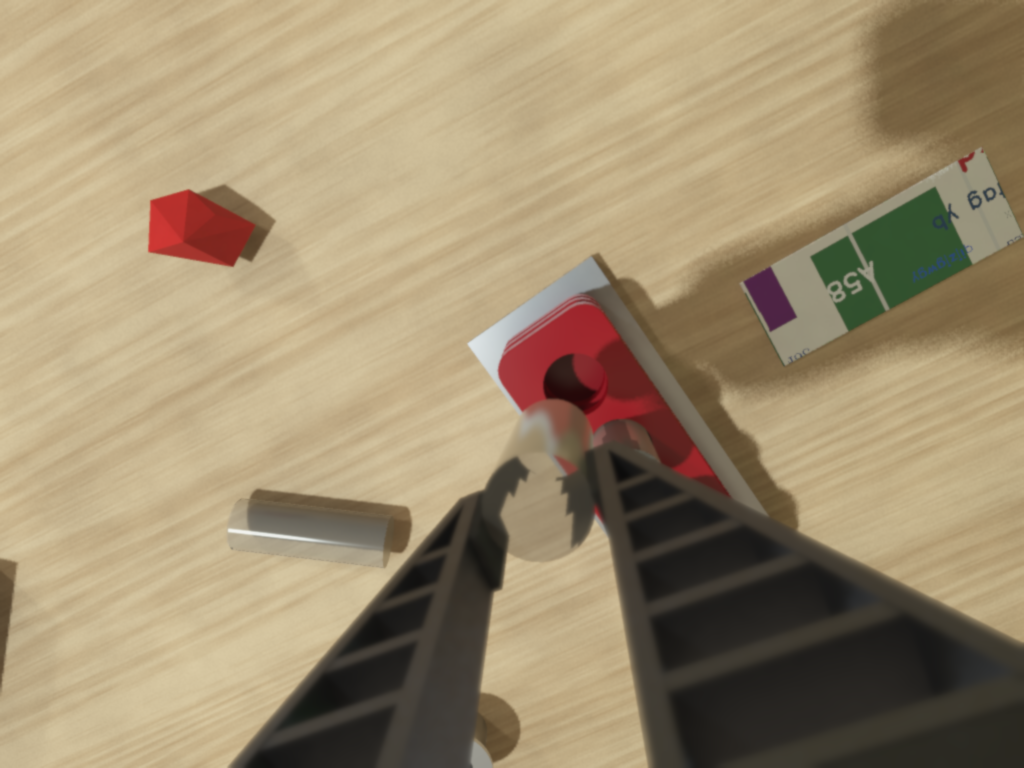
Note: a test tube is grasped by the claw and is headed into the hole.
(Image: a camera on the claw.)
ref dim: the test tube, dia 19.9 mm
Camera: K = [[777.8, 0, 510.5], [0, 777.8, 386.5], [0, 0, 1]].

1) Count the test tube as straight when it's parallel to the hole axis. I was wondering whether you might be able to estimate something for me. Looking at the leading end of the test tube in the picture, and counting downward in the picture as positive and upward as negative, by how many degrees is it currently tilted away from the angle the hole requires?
+4°
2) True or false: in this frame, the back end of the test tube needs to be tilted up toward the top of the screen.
False
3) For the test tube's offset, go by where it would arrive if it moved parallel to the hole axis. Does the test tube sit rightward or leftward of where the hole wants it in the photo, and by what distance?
Leftward, 7.3 mm
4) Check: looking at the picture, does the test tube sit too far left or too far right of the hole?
Too far left
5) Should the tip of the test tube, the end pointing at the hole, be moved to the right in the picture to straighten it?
No
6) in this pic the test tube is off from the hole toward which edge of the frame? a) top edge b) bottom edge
b
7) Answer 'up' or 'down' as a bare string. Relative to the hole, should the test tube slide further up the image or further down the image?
up
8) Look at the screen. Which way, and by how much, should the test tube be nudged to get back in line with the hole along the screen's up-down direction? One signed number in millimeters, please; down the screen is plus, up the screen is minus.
-1.6 mm
